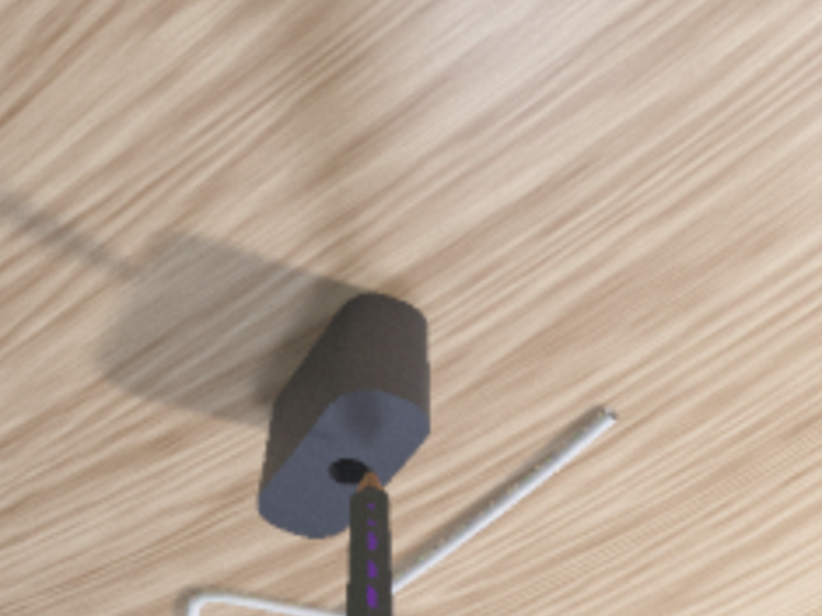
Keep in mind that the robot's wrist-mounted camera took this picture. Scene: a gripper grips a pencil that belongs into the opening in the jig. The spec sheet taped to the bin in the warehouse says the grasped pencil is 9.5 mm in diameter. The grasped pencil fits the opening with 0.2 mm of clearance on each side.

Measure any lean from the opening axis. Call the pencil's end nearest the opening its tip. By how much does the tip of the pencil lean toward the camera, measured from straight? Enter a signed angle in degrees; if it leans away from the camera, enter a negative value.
-17°
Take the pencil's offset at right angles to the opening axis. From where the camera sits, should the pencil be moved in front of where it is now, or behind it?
behind
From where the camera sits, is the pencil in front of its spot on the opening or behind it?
in front
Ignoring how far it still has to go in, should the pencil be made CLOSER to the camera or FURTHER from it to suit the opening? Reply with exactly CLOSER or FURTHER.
FURTHER
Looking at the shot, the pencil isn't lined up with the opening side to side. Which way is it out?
Right
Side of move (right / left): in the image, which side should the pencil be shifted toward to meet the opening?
Left
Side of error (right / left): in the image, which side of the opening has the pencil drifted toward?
Right
